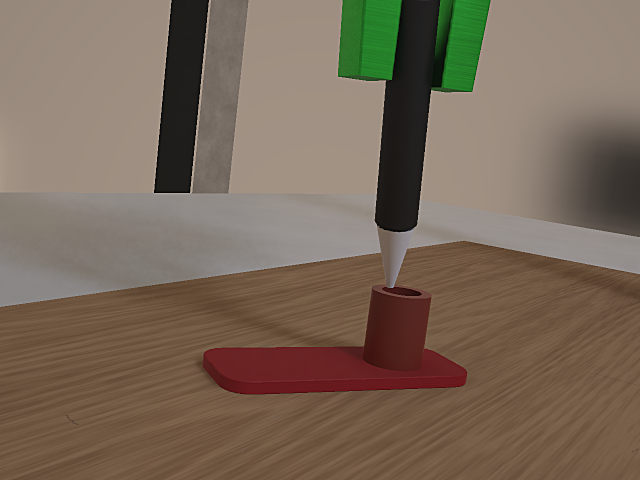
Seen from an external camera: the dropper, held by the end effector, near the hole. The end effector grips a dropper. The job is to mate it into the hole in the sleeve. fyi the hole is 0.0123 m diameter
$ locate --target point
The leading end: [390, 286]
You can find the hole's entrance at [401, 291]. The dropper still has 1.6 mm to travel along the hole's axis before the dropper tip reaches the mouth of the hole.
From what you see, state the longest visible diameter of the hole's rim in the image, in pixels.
40 px

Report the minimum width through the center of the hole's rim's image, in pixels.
8 px

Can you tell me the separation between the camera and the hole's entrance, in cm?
24.0 cm

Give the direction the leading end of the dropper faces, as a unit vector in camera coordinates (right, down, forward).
[-0.05, 0.92, 0.38]

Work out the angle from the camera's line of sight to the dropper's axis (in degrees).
64°

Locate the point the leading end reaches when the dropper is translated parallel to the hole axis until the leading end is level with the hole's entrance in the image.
[389, 291]

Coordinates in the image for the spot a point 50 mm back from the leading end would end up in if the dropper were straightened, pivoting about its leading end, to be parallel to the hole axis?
[412, 119]

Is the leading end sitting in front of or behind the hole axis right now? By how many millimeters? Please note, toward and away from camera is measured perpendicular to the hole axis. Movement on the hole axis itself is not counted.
in front, 3 mm

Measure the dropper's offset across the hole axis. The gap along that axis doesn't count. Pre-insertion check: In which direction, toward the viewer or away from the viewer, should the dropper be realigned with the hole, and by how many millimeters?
Away from the viewer, 3 mm

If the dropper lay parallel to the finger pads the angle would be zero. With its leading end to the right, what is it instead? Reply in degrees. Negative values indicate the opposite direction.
+8

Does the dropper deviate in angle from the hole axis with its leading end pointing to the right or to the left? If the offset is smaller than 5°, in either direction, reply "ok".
ok

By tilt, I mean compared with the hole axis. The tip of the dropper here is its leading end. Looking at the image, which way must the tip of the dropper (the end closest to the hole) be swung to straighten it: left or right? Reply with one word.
left

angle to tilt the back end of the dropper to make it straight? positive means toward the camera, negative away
-15°

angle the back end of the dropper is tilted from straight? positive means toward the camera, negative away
+15°

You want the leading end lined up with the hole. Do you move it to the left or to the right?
right

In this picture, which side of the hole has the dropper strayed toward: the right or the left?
It has strayed toward the left.

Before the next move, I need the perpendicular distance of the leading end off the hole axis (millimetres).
5 mm
